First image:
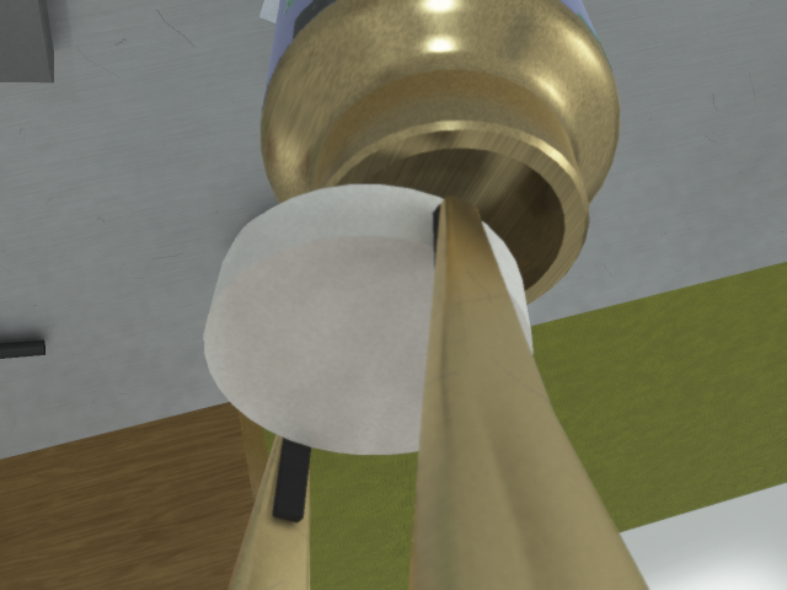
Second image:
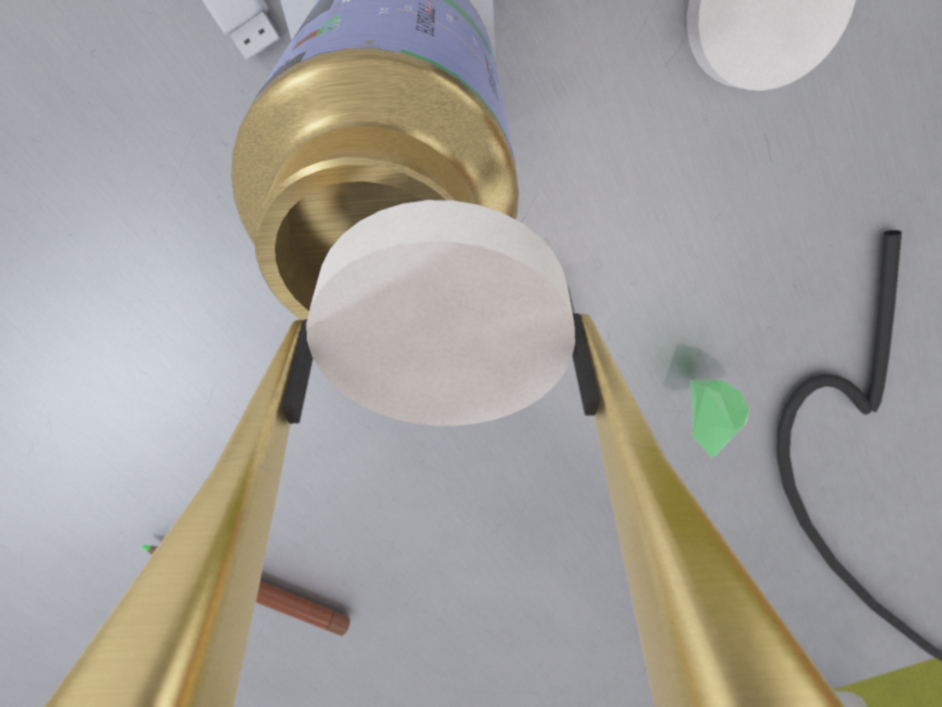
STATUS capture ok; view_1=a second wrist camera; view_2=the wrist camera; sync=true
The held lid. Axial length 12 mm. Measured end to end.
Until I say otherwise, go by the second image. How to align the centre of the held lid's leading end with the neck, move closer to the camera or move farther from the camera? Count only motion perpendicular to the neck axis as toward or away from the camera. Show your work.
The second image: leading end at [443, 306], neck at [369, 265]
The first image: leading end at [371, 308], neck at [450, 241]
Let g be the gap along the axis, d the offset away from the second image's camera, and s the offset to the right in the second image
s ≈ 15.8 mm
In the second image it looks 5.5 mm out along the axis: 0.59 g + 0.8 d - 0.09 s = 5.5
In the first image it looks 9.4 mm out along the axis: 0.69 g - 0.51 d + 0.52 s = 9.4
Solving: g = 5.2 mm, d = 4.8 mm
Answer: closer

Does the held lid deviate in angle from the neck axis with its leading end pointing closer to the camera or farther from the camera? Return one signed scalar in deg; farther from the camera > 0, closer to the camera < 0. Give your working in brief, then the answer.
If it were straight, the held lid would be seen about 39° from end-on
It's seen about 43° from end-on
Its rear end leans 43 - 39 = 4° farther from the camera, so its leading end points closer to the camera
Answer: -4

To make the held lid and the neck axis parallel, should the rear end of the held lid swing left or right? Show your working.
Leading end at [443, 306]
10 mm back along its center line: [442, 342]
If it were straight, that would be at [443, 339]
The difference has a component of 1.4 px left
At about 5.16 px/mm, that's 1.4 / 5.16 = 0.3 mm
Its rear end leans asin(0.3 / 10) = 2° that way, so its leading end points right
Answer: right

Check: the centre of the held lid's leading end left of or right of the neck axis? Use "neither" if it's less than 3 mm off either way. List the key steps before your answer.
Leading end at [443, 306], neck at [369, 265]
Gap along the axis ≈ 5.3 mm
Pushed straight on, it lands at [443, 291]
Its miss has a component of 76.4 px right
Scale that way ≈ 4.84 px/mm
Offset = 76.4 / 4.84 = 15.8 mm
Answer: right
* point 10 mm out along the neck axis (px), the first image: [455, 286]
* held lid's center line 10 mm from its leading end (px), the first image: [368, 353]
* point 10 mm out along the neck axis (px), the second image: [364, 296]
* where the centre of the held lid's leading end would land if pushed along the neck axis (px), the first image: [370, 285]
